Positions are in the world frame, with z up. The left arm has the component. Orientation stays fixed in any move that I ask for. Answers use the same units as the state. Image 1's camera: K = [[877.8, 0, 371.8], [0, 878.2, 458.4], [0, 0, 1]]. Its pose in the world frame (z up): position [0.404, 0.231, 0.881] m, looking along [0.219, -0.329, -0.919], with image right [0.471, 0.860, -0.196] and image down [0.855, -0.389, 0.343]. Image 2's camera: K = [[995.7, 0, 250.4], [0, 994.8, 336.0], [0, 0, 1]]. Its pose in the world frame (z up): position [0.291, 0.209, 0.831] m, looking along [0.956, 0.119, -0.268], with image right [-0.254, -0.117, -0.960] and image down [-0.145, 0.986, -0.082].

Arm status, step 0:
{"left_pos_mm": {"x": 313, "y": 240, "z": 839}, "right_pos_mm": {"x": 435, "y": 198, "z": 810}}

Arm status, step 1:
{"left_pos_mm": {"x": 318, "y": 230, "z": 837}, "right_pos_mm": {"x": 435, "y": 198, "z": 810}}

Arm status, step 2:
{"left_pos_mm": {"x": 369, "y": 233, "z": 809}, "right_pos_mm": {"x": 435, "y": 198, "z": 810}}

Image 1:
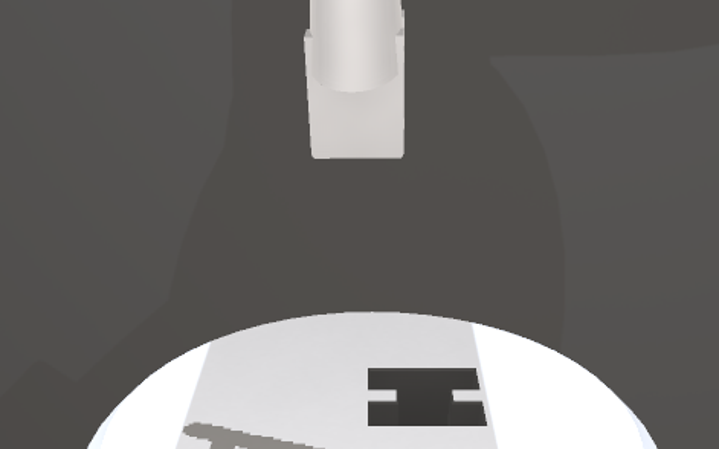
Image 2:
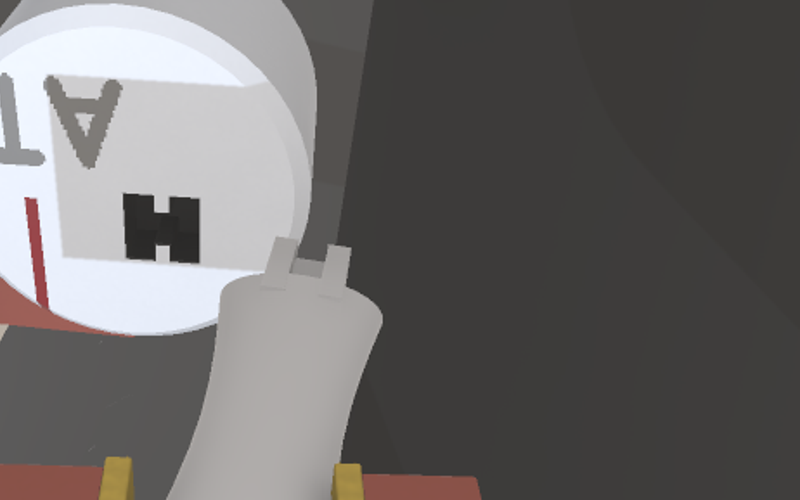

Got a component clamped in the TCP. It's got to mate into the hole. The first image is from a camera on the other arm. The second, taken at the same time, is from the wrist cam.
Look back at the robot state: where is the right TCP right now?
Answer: {"x": 435, "y": 198, "z": 810}

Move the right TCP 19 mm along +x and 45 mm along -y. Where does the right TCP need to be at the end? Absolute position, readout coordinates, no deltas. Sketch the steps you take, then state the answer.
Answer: Now at {"x": 435, "y": 198, "z": 810}
Move by {"x": 19, "y": -45, "z": 0}
x: 435 + 19 = 454
y: 198 - 45 = 153
z: 810 + 0 = 810
Answer: {"x": 454, "y": 153, "z": 810}
